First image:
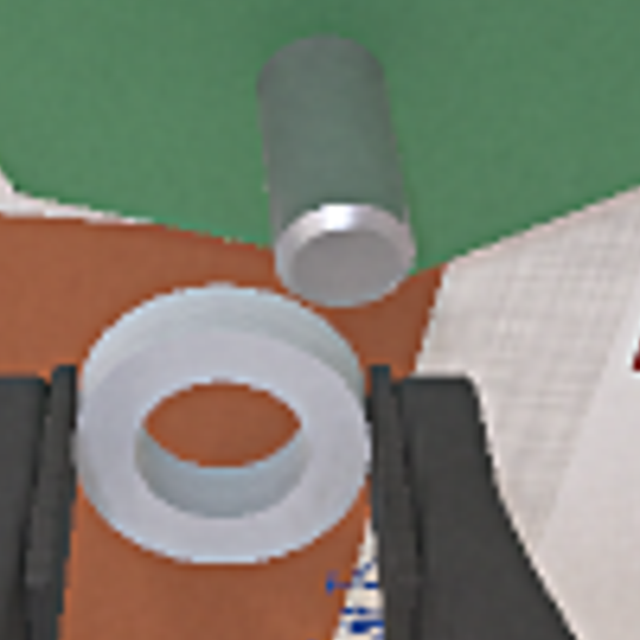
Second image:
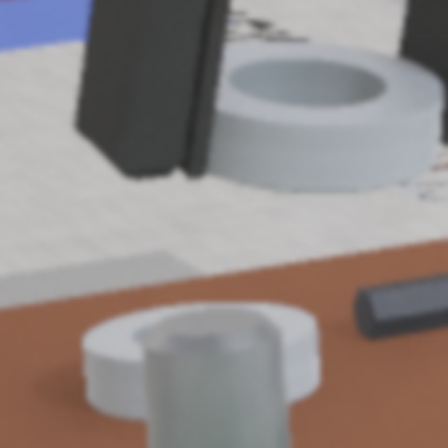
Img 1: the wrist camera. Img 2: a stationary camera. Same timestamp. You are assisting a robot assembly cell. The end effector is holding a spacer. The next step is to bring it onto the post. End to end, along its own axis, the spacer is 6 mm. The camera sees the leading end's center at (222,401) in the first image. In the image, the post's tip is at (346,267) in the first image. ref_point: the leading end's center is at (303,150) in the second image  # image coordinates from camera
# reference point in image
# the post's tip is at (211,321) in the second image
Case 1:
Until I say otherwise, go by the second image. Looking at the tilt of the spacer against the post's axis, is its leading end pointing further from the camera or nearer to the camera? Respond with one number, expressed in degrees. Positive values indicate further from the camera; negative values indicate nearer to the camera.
6
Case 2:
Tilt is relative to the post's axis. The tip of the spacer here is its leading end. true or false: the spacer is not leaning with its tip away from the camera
false
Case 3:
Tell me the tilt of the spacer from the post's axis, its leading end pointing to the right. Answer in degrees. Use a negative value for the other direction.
-7
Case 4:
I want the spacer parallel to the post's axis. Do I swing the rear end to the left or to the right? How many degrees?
7° left
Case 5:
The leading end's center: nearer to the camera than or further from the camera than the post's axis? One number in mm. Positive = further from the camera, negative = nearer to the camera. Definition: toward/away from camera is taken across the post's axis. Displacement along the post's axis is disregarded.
7.2
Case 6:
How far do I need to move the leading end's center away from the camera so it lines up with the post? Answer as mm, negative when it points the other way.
-7.2
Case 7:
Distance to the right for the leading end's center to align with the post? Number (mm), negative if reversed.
-8.7
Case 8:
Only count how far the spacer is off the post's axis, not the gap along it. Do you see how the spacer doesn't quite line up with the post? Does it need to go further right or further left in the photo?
It needs to go further left.
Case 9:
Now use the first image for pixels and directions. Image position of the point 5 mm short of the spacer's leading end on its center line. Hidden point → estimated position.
(222,441)
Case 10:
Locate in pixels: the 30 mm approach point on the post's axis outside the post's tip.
(385,549)
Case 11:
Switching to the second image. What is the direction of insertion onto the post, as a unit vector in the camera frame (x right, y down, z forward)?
[0.03, 0.98, 0.19]
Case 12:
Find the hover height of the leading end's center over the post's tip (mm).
12.6
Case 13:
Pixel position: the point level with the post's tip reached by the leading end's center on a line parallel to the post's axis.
(312,293)
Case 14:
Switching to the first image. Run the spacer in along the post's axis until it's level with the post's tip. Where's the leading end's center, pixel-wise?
(214,291)
